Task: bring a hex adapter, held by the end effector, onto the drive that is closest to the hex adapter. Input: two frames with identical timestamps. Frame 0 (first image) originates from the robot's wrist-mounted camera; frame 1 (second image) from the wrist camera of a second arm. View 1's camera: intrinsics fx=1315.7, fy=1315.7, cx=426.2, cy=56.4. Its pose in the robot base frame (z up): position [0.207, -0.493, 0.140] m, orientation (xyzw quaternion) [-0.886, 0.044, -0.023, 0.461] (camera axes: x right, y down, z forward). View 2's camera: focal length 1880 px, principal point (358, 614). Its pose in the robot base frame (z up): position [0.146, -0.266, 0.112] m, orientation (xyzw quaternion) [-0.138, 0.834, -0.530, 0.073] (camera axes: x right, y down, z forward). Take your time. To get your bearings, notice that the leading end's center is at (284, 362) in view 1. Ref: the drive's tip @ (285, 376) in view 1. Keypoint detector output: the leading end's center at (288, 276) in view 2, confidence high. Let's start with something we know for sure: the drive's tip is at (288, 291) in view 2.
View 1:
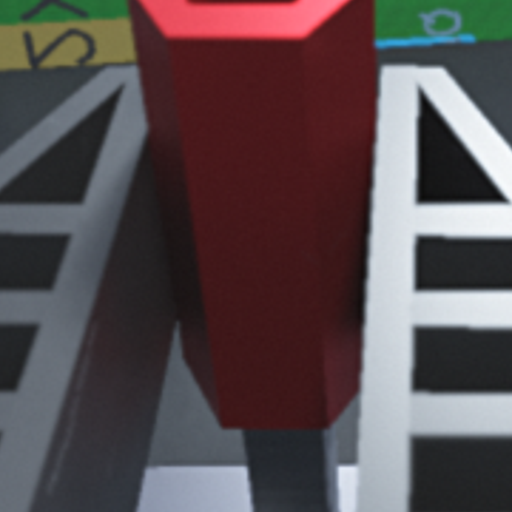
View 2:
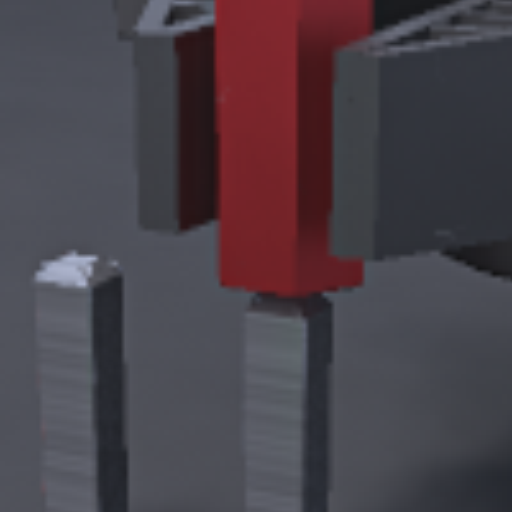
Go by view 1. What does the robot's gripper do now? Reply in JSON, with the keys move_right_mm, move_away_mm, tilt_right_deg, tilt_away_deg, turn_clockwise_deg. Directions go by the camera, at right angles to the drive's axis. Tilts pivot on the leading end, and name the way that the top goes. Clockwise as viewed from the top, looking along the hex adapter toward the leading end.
{"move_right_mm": 0.0, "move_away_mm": -0.1, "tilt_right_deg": 0, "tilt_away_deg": 0, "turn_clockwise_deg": 0}
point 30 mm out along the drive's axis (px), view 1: (255, 44)
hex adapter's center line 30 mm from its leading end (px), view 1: (252, 24)
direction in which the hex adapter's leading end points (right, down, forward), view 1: [0.00, 0.82, 0.57]
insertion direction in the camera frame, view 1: [0.00, 0.82, 0.57]
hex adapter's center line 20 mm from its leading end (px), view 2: (291, 51)
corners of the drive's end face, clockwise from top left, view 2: (251, 294), (276, 281), (326, 288), (302, 302)
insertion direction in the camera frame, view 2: [-0.03, 0.90, 0.43]
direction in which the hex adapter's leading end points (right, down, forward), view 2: [-0.03, 0.90, 0.43]
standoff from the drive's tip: 1.4 mm
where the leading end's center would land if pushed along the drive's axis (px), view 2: (288, 291)
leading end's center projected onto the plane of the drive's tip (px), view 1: (285, 375)
